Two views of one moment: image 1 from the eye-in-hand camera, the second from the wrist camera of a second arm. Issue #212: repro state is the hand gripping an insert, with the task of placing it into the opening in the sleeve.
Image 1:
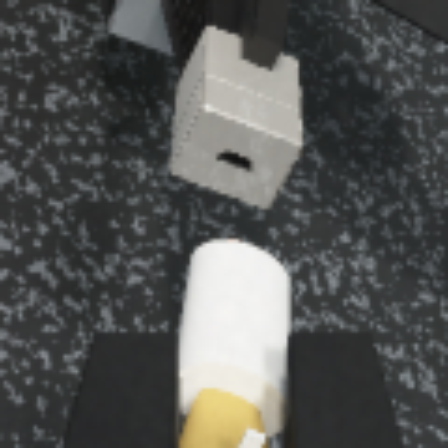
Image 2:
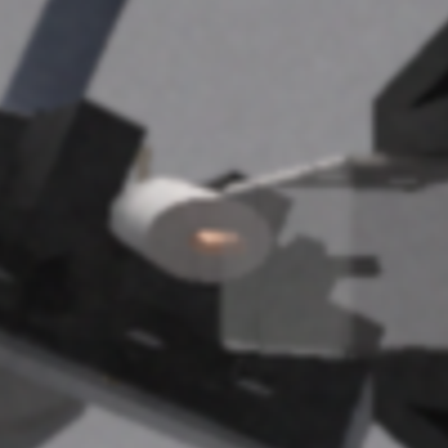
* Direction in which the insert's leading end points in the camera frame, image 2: [0.25, 0.13, -0.96]
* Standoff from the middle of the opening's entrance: 23 mm
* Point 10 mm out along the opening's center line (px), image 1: (235, 202)
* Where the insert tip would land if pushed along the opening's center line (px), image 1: (243, 145)
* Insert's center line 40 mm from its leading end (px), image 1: (227, 438)
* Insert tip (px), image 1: (242, 246)
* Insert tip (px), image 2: (225, 246)
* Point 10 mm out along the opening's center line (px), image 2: (272, 271)
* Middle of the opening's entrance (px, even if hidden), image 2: (316, 268)

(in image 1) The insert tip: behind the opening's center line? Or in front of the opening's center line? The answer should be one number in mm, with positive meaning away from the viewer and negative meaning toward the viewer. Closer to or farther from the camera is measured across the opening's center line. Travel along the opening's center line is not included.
-2

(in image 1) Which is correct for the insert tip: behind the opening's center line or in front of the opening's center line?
In front

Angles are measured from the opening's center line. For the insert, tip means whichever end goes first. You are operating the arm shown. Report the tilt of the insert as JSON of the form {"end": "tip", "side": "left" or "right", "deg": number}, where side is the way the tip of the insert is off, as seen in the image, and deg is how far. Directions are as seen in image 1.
{"end": "tip", "side": "right", "deg": 1.7}

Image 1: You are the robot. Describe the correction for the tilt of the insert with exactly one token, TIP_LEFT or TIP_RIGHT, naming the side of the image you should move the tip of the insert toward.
TIP_LEFT

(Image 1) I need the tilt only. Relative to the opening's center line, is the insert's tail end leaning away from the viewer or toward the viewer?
Toward

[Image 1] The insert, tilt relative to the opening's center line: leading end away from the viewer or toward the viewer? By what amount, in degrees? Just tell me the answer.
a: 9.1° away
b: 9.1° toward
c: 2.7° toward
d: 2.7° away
a
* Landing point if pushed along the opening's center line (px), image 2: (316, 233)
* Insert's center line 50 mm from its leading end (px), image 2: (141, 205)
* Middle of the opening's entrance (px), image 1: (235, 160)

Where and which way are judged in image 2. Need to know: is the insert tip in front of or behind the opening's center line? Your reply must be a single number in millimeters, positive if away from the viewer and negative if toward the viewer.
0
